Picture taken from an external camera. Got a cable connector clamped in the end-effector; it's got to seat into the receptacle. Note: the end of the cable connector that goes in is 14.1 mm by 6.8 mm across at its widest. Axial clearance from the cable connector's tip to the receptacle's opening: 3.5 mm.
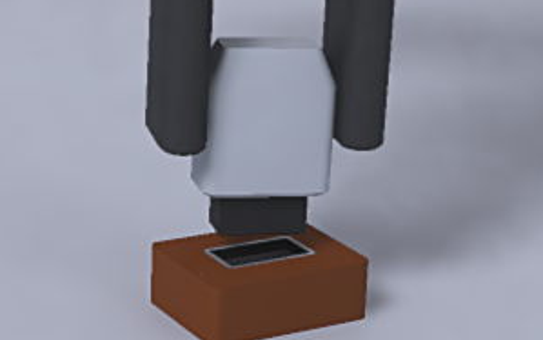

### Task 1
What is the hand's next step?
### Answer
Twist the cable connector 17° anticlockwise, as seen from its top. Shift the cable connector 0.6 mm to the right and 1.3 mm nearer to the camera. Then slide it straight in.
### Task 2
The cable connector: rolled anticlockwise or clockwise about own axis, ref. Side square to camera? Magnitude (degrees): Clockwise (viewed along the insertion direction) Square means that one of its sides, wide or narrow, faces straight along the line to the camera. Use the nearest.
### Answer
anticlockwise, 16°
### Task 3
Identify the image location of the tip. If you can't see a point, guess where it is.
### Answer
[256, 228]
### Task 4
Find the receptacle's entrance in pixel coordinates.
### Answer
[259, 251]
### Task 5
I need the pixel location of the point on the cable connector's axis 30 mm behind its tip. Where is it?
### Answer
[268, 43]
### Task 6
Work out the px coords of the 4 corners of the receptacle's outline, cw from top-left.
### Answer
[208, 251], [286, 237], [310, 252], [231, 266]
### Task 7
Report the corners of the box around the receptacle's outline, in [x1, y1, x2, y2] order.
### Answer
[208, 237, 310, 266]
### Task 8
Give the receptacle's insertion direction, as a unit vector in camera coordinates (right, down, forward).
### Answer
[-0.03, 0.96, 0.26]
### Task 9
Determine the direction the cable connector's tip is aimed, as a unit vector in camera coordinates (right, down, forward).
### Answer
[-0.05, 0.97, 0.23]
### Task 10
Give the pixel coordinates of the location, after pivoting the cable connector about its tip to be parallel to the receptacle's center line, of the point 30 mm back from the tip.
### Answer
[265, 44]
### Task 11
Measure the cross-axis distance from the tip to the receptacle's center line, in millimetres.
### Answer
1.4 mm
